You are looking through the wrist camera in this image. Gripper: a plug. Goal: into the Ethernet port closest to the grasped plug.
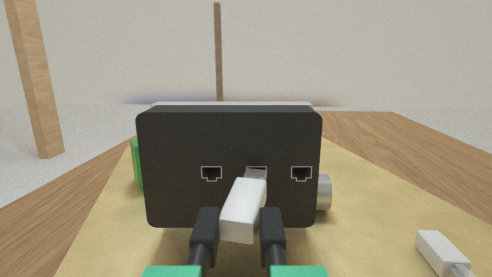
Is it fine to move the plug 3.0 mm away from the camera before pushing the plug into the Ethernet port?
Not yet. Swing the plug's tail end 12.6° right and 9.0° towards the camera, pivoting on its tip. Then make that move, and slide it straight in.

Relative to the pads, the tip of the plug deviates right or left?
right

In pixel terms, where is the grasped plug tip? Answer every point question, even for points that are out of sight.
(256, 173)

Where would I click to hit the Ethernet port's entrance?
(256, 172)

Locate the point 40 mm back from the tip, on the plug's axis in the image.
(240, 218)

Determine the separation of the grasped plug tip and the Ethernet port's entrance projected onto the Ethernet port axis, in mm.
9.2 mm

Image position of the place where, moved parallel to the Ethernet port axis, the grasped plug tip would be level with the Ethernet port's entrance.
(256, 167)

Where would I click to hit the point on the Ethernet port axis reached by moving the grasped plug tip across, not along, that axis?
(256, 178)
